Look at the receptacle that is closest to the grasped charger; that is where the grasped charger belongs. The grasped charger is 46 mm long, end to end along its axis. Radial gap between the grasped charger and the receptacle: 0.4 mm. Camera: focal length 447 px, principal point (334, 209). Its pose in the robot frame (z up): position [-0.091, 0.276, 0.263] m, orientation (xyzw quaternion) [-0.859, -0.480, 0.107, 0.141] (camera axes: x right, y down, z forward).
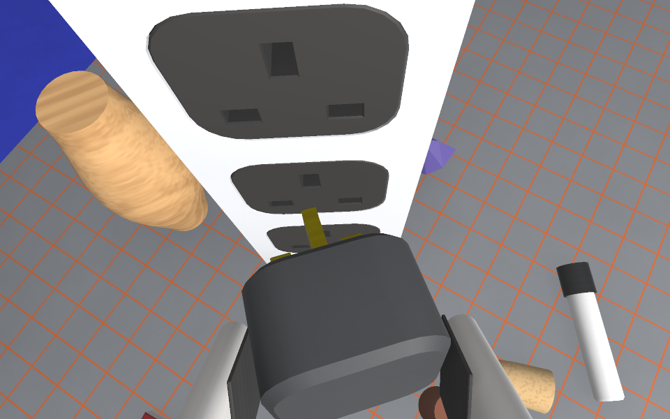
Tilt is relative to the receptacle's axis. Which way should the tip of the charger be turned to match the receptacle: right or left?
Right

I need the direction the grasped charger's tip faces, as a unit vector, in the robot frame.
[-0.94, 0.23, -0.26]

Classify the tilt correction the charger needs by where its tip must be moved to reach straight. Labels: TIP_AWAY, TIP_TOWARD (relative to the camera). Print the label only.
TIP_TOWARD

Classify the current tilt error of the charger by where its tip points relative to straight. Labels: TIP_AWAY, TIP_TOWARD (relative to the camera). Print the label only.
TIP_AWAY

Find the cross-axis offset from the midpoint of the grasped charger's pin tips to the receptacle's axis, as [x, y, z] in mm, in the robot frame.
[0.0, -0.1, -1.9]

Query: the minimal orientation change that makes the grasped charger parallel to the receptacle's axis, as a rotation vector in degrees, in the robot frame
[7, 13, -15]

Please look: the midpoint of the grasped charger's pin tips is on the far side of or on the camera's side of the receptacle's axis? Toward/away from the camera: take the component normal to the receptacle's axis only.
camera's side
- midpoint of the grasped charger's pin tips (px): (312, 230)
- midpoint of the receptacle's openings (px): (312, 191)
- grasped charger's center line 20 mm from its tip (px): (331, 292)
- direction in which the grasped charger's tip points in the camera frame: [-0.27, -0.77, 0.57]
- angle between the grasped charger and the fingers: 41 degrees
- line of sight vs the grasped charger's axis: 57 degrees
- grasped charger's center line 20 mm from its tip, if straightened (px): (313, 301)
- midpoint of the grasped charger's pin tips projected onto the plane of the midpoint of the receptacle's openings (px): (312, 188)
